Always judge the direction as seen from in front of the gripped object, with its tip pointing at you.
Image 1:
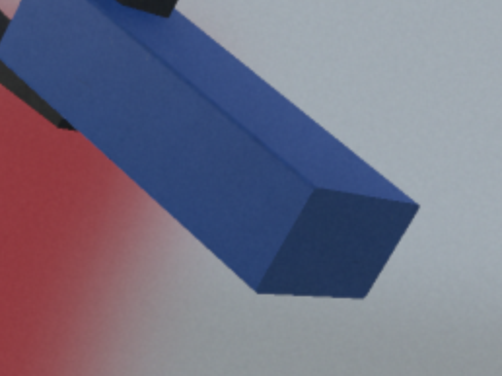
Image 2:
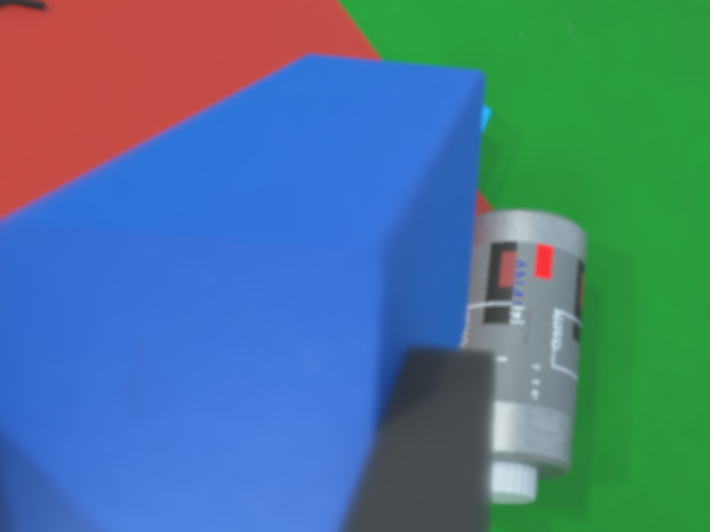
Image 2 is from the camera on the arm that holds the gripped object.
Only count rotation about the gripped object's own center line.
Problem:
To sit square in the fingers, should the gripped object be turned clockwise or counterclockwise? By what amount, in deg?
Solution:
0 degrees
